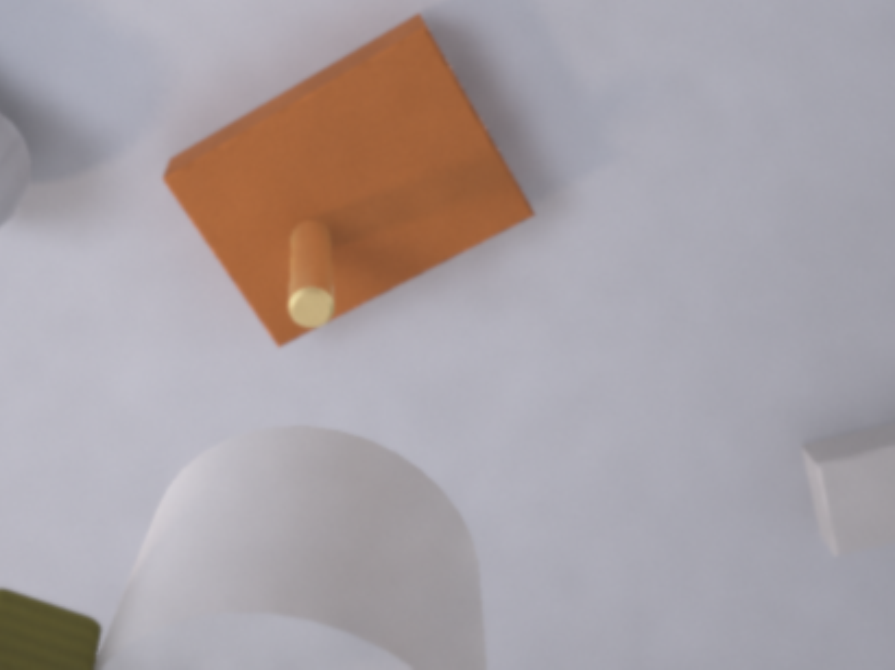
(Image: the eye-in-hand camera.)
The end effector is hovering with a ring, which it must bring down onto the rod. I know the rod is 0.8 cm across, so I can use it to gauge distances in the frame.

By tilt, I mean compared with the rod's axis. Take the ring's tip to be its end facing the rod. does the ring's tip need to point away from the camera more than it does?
no

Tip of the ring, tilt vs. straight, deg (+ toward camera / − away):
-3°

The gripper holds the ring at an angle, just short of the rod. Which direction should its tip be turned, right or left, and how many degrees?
Left, 6 degrees

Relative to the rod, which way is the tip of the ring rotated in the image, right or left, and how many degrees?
Right, 6 degrees

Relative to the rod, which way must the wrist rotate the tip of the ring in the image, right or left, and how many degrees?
Left, 6 degrees

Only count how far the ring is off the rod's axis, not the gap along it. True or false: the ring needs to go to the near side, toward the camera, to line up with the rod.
False
